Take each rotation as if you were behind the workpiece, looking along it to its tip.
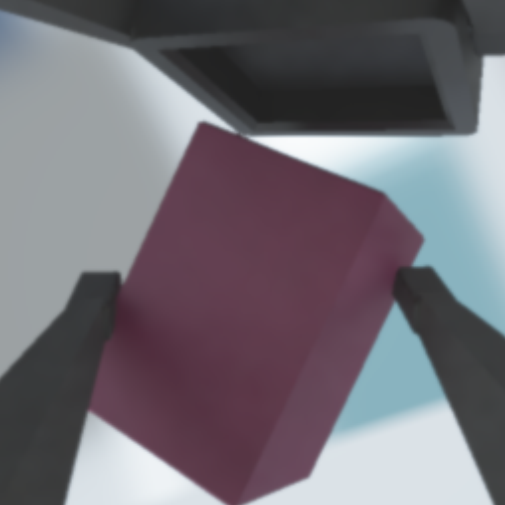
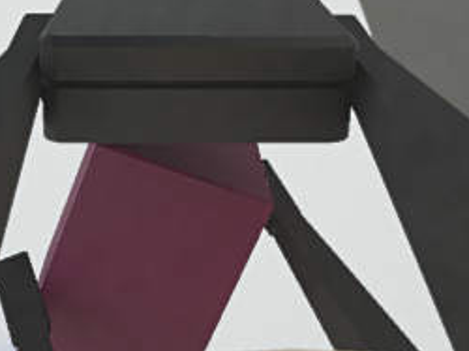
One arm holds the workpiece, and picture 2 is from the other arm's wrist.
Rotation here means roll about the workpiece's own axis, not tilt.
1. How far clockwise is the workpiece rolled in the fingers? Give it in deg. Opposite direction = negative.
-29
